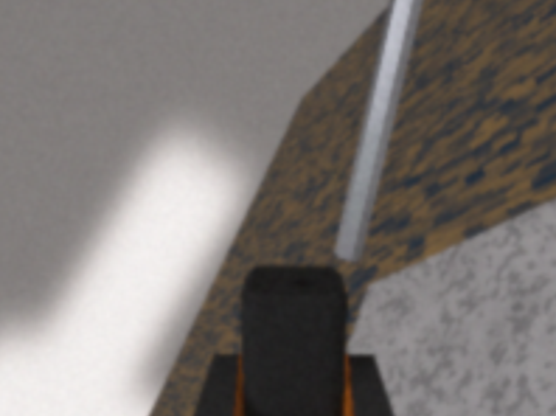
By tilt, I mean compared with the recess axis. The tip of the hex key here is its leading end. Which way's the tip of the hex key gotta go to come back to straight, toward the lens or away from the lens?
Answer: Toward

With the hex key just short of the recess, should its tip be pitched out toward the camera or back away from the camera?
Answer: Out toward the camera

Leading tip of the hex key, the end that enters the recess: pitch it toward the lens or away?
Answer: Toward the lens

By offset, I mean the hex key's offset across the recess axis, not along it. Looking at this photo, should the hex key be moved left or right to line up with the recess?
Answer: It should be moved left.

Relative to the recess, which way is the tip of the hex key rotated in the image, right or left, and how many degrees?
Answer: Left, 10 degrees

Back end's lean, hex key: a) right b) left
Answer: a

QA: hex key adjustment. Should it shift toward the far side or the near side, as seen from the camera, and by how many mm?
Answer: Far side, 6 mm

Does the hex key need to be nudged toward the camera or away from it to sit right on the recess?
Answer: Away from it
